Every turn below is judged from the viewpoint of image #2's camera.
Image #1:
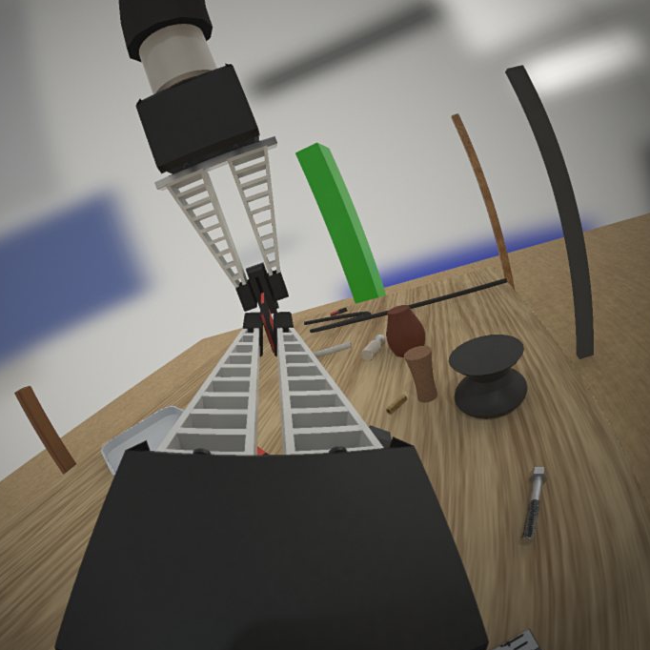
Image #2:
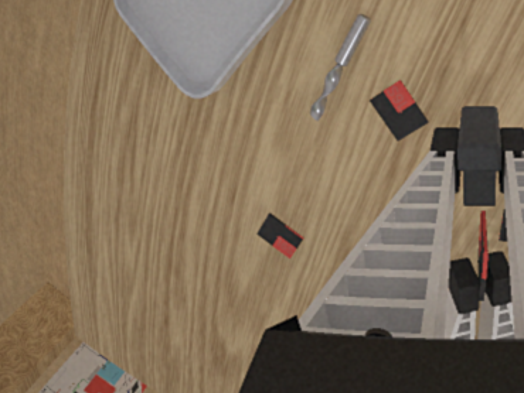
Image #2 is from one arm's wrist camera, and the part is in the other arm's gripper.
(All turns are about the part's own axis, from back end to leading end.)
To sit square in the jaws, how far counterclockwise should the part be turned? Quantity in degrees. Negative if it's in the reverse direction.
16
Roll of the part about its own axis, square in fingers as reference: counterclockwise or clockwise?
Clockwise
